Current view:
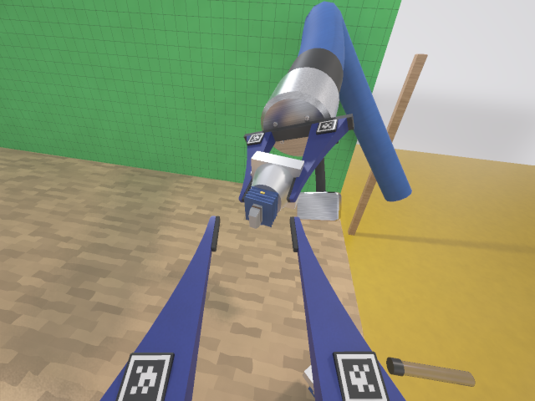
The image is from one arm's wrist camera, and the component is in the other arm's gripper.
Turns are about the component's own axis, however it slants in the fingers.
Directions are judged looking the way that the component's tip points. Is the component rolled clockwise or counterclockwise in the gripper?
counterclockwise
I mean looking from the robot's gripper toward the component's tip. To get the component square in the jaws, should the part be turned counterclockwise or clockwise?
clockwise
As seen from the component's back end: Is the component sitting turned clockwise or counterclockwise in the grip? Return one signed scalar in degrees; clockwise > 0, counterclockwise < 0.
-20.0
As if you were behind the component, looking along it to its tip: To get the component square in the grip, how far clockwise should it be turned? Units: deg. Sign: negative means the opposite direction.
+20.0
